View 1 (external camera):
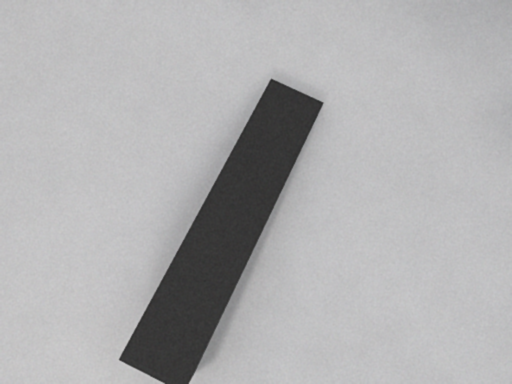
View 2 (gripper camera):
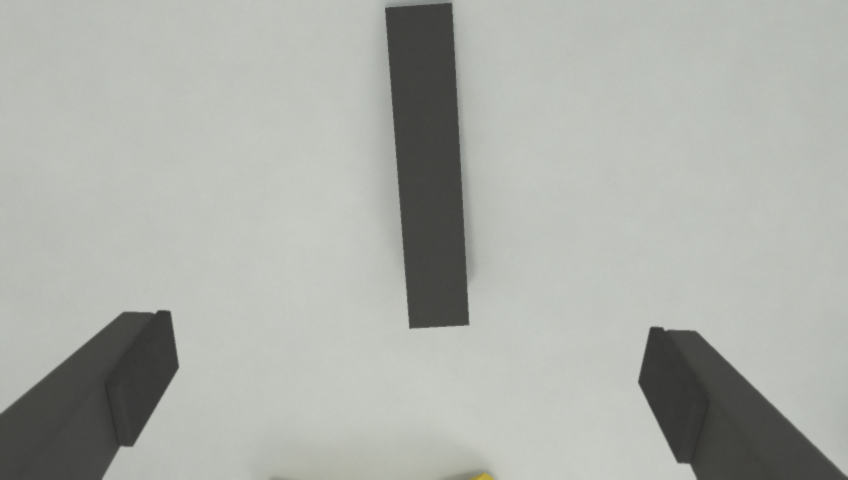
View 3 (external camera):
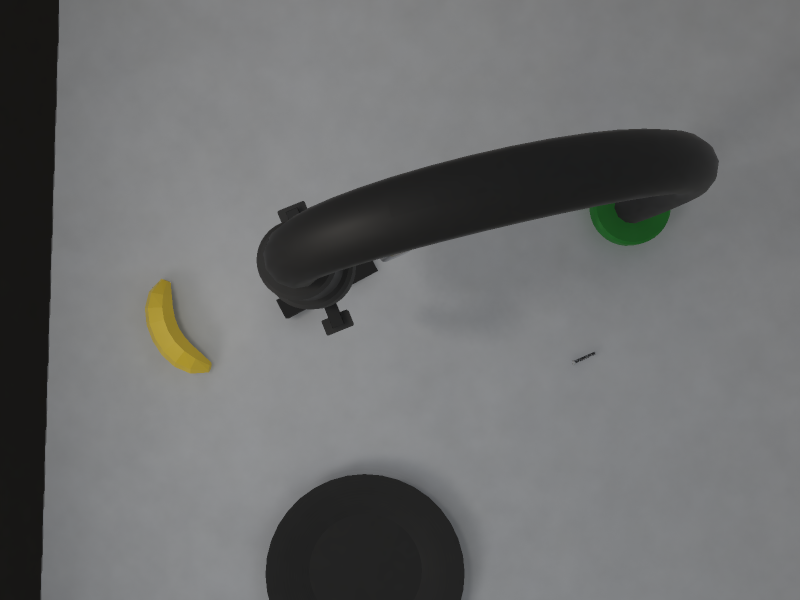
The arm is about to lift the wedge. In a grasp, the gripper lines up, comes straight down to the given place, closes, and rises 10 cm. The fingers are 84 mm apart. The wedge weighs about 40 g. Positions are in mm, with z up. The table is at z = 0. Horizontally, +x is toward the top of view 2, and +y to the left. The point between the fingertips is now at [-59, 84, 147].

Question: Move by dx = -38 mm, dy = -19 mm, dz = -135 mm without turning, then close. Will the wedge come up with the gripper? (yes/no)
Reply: yes

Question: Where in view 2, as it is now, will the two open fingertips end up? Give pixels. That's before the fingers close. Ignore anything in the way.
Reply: [360, 228] and [571, 236]

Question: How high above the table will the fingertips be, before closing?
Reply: 12 mm

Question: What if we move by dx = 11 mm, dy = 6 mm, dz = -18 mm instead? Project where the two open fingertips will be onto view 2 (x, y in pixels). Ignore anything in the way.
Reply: [168, 240] and [590, 255]

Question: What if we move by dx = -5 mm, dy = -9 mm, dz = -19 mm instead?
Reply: [258, 309] and [655, 322]

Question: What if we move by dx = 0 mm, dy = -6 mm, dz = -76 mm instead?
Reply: [290, 189] and [580, 200]

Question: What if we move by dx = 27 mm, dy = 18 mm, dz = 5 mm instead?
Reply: [17, 211] and [561, 230]

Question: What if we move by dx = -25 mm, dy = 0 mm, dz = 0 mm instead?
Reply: [197, 446] and [624, 459]

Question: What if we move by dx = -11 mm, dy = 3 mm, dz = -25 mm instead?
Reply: [211, 317] and [587, 330]
